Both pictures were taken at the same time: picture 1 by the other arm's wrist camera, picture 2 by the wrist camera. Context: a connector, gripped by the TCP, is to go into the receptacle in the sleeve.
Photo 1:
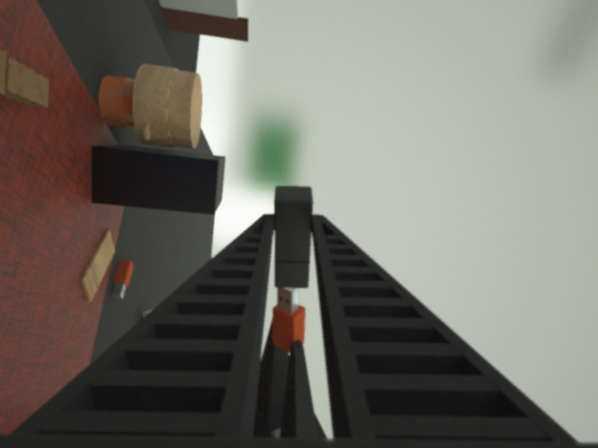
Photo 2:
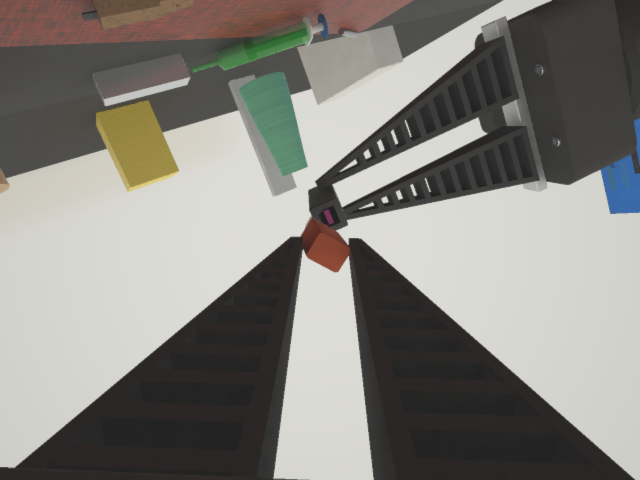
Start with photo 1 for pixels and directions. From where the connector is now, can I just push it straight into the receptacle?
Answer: Not yet. Tilt the connector's back end 8° away from the camera, pivoting on its tip. Twist it 35° clockwise, as seen from its back end. Move the connector 0.9 mm right and 6.7 mm toward the camera. Then guide it straight in.
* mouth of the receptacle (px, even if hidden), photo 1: (291, 278)
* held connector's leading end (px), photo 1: (289, 285)
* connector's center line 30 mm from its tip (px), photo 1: (288, 339)
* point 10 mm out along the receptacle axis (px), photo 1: (291, 296)
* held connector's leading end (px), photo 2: (314, 228)
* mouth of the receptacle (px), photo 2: (328, 217)
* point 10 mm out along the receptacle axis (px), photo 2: (330, 224)
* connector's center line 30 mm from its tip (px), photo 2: (327, 250)
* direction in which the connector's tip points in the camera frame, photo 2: [-0.14, -0.27, 0.95]
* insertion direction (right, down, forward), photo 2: [-0.02, -0.33, 0.95]
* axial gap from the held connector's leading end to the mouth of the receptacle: 9.4 mm
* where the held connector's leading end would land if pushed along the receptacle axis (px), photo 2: (313, 221)
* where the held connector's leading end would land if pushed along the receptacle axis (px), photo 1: (289, 268)
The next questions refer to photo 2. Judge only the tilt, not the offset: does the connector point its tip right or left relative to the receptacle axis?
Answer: left
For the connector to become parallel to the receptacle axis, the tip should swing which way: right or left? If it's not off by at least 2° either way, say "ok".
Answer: right
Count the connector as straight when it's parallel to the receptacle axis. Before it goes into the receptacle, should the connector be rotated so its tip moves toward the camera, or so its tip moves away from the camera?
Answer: It should be rotated so its tip moves toward the camera.
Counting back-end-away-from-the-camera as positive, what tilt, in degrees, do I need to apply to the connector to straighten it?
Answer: 2 degrees
